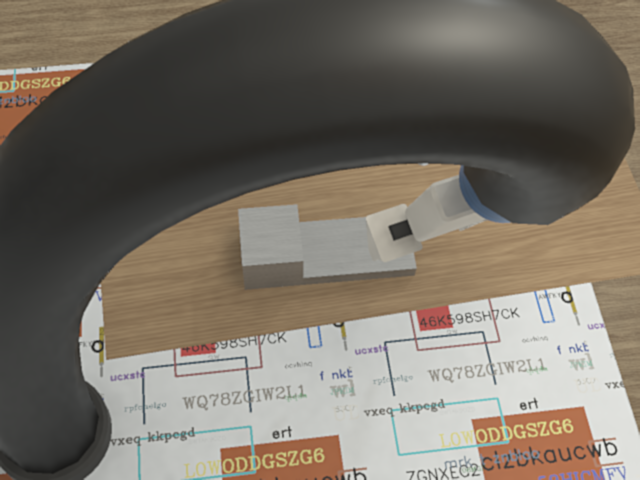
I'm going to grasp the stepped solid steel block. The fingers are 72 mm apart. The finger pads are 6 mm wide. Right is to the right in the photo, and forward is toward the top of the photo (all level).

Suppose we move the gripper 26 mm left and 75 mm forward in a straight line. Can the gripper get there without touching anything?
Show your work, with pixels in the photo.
Path of the gripper's tip: (418, 242) to (382, 165)
Height above the table: 82 mm to 82 mm
Nothing is in the way.
Answer: Yes
